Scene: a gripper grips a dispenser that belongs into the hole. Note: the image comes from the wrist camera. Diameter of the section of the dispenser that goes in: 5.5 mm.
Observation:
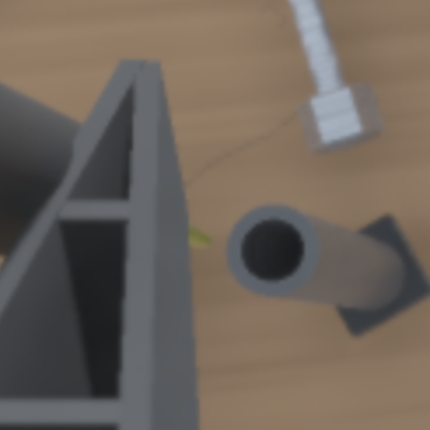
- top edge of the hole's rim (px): (273, 218)
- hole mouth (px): (272, 250)
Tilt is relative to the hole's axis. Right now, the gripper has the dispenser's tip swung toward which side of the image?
Left
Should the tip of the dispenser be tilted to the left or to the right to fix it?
The tip should be tilted to the right.
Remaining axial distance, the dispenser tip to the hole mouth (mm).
Hard to tell from nearly end-on: probably 28 to 55 mm. A look from the side would help.
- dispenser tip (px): (205, 240)
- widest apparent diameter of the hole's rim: 64 px
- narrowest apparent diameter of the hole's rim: 62 px
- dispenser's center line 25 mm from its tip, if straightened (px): (146, 226)
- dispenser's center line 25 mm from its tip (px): (162, 226)
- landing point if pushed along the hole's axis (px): (268, 255)
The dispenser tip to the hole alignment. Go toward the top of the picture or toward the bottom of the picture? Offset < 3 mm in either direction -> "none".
none
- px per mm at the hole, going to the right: 9.1
